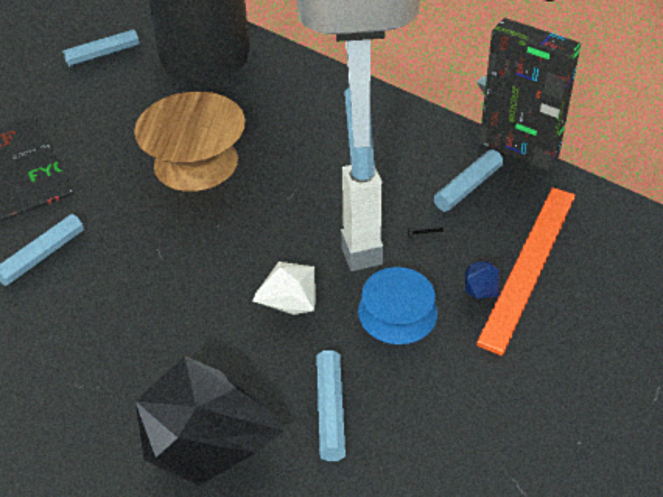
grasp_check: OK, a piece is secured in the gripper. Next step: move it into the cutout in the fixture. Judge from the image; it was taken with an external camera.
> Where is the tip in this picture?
(363, 171)
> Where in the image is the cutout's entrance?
(361, 174)
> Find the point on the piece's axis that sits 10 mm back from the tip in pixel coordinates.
(362, 159)
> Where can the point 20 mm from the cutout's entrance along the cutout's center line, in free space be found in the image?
(361, 148)
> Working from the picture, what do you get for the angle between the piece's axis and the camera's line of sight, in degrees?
44 degrees
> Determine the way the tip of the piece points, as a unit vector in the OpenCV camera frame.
[0.08, 0.71, 0.70]
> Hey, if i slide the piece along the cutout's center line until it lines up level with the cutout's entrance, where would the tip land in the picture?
(363, 177)
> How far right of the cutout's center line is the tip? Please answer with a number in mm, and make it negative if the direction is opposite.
+0.8
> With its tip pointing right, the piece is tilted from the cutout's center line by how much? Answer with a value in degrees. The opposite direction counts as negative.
+3
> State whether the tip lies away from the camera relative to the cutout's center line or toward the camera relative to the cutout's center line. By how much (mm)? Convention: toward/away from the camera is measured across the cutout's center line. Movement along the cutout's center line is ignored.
toward, 3.3 mm
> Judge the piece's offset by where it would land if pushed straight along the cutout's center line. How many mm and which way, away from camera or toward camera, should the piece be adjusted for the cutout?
3.3 mm away from the camera.
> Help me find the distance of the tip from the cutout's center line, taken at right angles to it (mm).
3.4 mm
